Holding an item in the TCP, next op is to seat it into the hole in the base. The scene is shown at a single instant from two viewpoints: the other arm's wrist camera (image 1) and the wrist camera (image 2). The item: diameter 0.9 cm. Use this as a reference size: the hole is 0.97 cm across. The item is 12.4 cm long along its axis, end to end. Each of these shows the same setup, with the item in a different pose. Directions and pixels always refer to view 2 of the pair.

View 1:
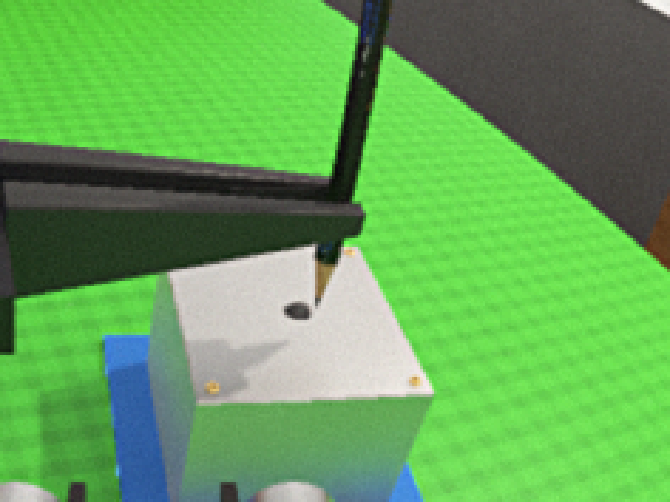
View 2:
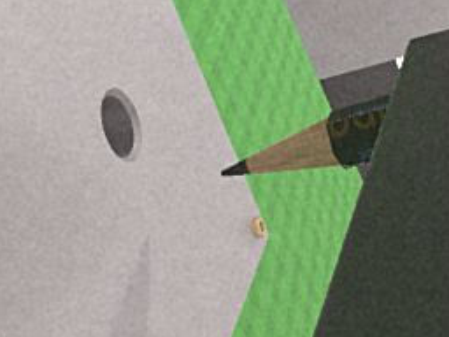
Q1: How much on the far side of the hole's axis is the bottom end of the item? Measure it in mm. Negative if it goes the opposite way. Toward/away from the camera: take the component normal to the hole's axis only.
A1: +5.0
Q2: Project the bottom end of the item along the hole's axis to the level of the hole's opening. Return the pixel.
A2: (155,191)
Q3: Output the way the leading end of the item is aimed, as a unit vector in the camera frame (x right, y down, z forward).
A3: [-0.94, 0.29, 0.16]
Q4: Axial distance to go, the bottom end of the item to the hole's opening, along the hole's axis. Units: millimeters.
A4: 11.2 mm

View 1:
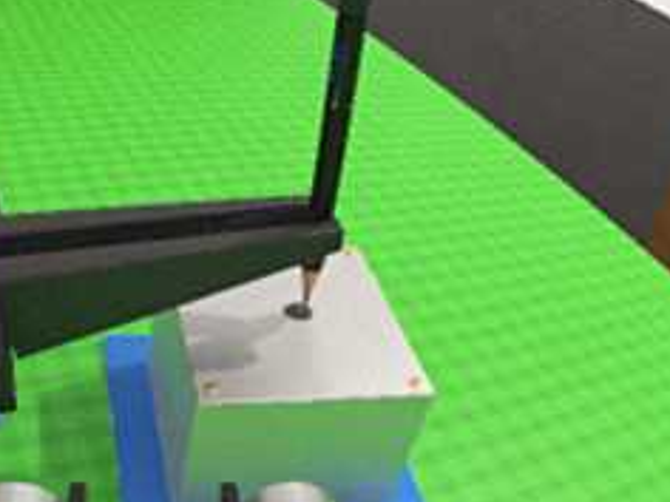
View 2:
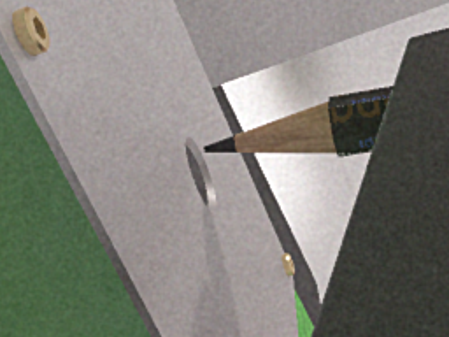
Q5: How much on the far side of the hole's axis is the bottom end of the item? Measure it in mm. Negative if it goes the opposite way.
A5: +1.8
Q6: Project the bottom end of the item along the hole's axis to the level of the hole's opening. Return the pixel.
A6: (196,152)
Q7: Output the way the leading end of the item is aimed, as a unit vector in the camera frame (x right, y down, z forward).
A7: [-0.99, 0.17, -0.02]
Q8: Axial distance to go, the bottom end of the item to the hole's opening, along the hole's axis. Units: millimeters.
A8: 1.3 mm

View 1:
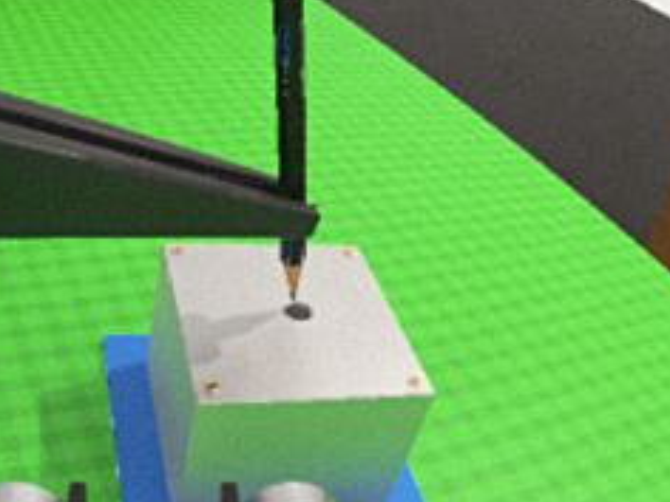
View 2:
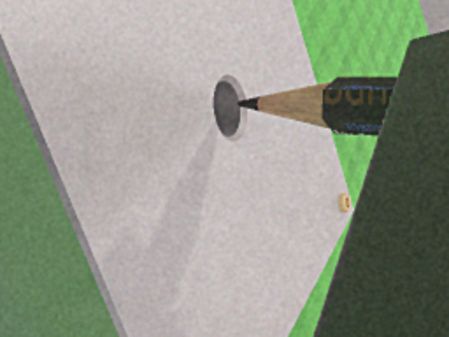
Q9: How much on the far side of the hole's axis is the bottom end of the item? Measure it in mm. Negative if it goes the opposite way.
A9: -2.4
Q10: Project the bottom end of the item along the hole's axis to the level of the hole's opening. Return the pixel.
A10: (223,105)
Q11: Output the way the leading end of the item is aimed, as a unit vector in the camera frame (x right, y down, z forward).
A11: [-0.89, 0.02, 0.45]
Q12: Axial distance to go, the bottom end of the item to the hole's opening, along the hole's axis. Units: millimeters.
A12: 3.0 mm

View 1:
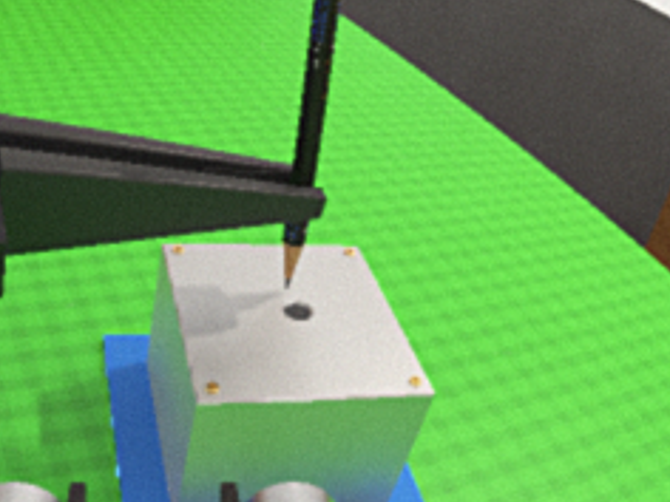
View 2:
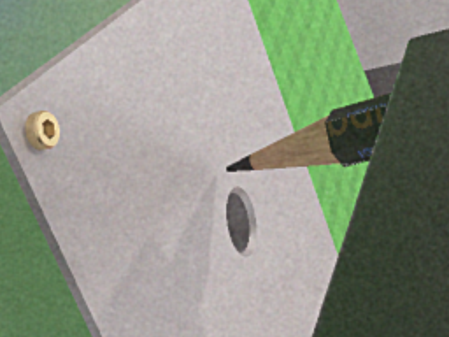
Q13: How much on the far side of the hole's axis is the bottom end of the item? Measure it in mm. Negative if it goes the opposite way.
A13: -6.3
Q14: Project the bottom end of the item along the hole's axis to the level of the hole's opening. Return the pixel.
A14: (216,171)
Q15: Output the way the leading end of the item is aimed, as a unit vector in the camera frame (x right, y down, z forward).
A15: [-0.93, 0.28, 0.24]
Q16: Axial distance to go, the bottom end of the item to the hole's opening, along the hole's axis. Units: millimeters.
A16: 1.8 mm

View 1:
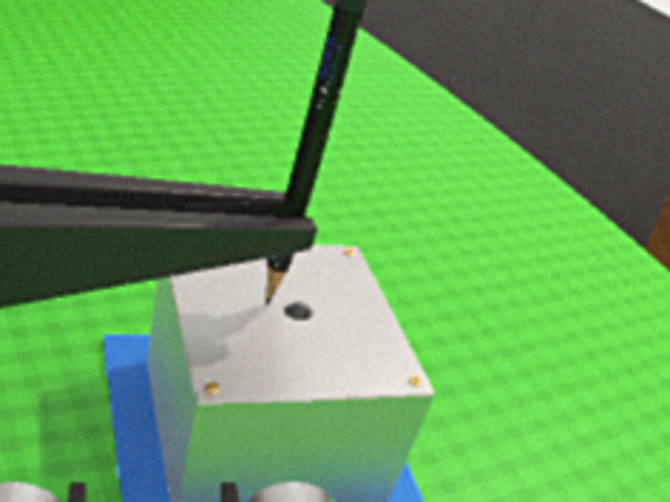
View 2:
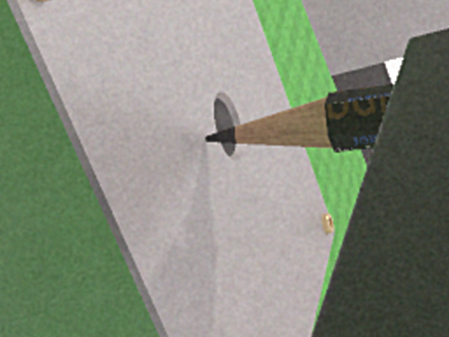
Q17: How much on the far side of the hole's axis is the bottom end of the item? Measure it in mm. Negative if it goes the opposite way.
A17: -11.0
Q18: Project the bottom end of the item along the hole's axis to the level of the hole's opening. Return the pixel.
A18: (205,139)
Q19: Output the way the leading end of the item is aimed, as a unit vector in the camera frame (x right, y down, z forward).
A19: [-0.99, 0.14, 0.07]
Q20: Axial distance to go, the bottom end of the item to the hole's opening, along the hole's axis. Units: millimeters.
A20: 0.2 mm

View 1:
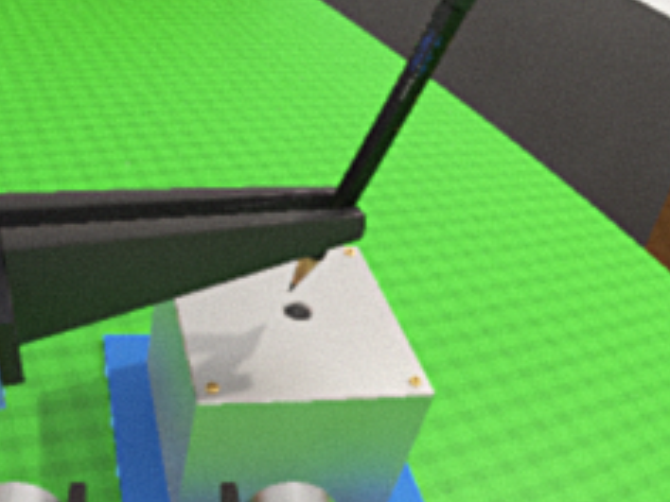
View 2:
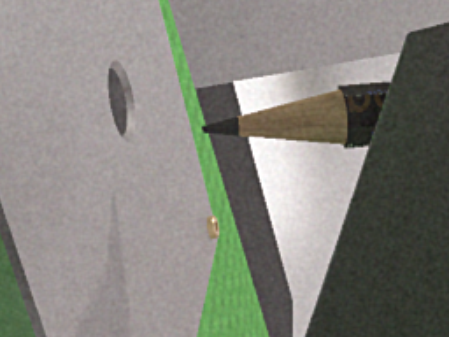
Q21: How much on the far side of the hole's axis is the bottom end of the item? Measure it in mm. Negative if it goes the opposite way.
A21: -4.6
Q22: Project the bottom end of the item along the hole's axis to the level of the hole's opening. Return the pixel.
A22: (119,144)
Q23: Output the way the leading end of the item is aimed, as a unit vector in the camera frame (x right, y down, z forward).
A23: [-0.96, 0.06, -0.29]
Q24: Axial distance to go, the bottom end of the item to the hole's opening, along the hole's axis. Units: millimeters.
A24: 11.1 mm
